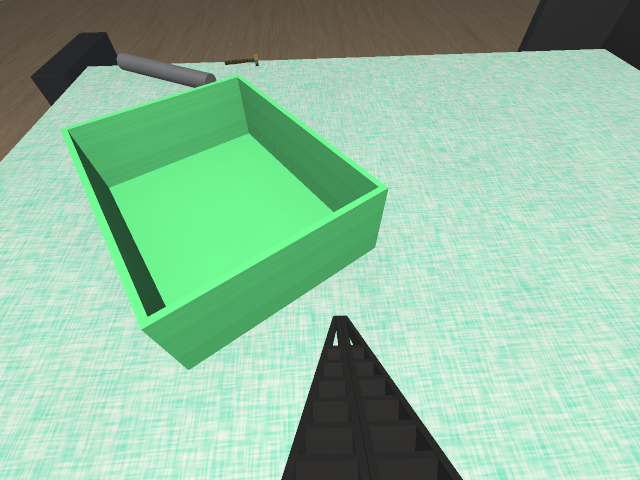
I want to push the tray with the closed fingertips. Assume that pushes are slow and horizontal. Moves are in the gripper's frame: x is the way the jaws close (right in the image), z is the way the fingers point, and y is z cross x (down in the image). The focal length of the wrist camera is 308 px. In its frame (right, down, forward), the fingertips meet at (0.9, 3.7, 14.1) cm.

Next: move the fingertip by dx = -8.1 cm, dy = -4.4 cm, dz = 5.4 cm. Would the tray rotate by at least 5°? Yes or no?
Yes

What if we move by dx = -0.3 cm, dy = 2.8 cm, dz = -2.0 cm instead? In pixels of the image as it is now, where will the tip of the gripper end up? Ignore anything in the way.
(336, 404)

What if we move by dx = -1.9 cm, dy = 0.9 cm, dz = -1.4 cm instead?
(296, 357)

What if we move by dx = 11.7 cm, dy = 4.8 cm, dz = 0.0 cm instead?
(577, 403)
